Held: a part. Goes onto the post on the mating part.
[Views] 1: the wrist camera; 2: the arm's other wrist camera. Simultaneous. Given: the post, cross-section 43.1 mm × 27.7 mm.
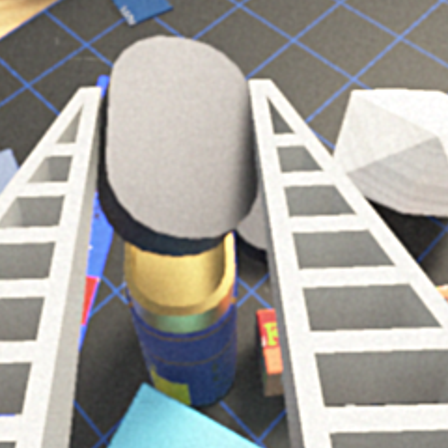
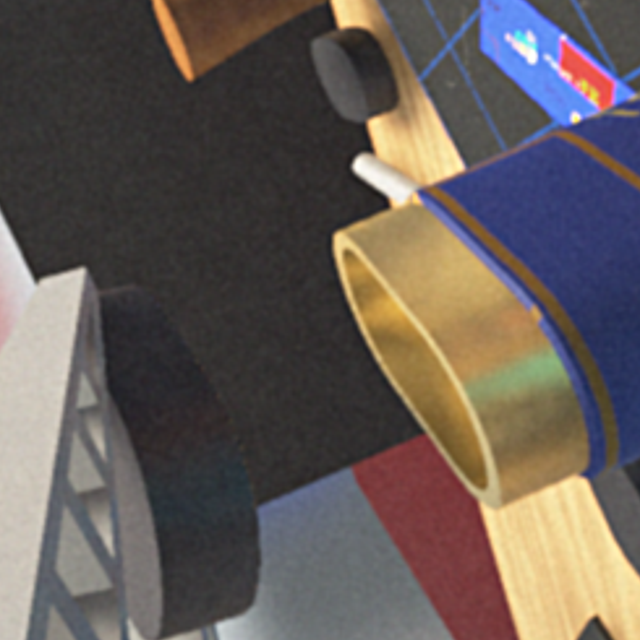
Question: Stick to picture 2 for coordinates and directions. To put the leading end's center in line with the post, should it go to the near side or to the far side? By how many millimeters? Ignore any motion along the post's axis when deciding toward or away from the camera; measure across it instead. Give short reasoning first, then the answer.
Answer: Picture 2: leading end at x=180, y=436, post at x=407, y=361
Picture 1: leading end at x=168, y=154, post at x=178, y=235
Let g be the gap along the axis, d the offset away from picture 2's camera, and s the offset downward in picture 2
s ≈ -2.9 mm
In picture 2 it looks 31.7 mm out along the axis: 0.98 g + 0.21 d = 31.7
In picture 1 it looks 0.2 mm across the axis (right is positive): -0.66 d - 0.75 s = 0.2
Solving: g = 31.7 mm, d = 3.0 mm
Final answer: near side, 3.0 mm
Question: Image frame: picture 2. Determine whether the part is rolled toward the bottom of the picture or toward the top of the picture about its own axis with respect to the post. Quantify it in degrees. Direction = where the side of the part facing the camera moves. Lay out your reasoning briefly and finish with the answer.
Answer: Across its leading end, its midline runs from x=179, y=523 to x=182, y=338
Matched to the post, that would run from x=178, y=522 to x=183, y=339
So it's rolled about 1° toward the top of the picture
Final answer: up, 1 deg
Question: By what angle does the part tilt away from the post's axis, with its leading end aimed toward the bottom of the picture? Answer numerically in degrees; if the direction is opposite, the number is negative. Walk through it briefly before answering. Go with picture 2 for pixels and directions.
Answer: Leading end at x=180, y=436
10 mm back along its center line: x=111, y=454
If it were straight, that would be at x=113, y=466
The difference has a component of 11.1 px toward the top of the picture
At about 7.66 px/mm, that's 11.1 / 7.66 = 1.4 mm
Its back end leans asin(1.4 / 10) = 8° that way, so its leading end points toward the bottom of the picture
Final answer: 8
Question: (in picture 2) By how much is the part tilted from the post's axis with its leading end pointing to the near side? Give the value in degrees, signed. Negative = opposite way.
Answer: -19
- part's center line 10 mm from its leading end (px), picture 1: x=181, y=134
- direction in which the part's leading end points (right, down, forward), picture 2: [0.94, -0.16, 0.29]
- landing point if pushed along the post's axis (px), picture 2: x=393, y=343
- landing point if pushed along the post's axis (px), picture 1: x=177, y=221
